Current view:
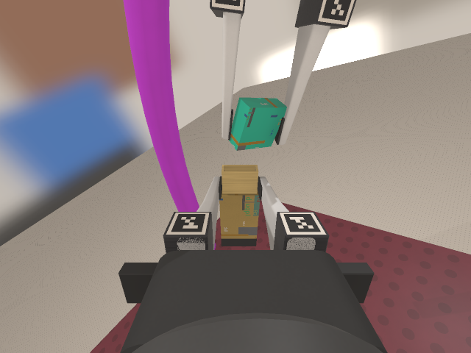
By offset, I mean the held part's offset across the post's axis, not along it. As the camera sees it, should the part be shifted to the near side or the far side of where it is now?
the near side

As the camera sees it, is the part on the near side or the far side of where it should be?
the far side

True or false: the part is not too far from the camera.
False

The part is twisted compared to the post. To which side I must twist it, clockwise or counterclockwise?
Clockwise

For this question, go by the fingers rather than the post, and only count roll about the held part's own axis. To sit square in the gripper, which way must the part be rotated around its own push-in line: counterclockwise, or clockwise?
It must be rotated clockwise, by 28.6 degrees.

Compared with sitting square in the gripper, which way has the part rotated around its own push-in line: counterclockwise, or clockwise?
It has rotated counterclockwise, by 28.6 degrees.

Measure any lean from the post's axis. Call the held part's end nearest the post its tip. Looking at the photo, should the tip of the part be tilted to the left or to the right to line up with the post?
To the right.

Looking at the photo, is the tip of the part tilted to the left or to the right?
To the left.

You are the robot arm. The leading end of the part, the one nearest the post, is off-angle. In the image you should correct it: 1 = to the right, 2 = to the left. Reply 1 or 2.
1

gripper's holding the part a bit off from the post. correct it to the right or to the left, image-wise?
to the left

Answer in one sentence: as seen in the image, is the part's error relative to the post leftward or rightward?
Its error is rightward.

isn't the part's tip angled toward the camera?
no

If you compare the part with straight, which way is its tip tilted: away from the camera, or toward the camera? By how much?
Away from the camera, 7.9 degrees

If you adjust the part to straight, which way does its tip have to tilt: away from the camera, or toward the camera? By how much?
Toward the camera, 7.9 degrees
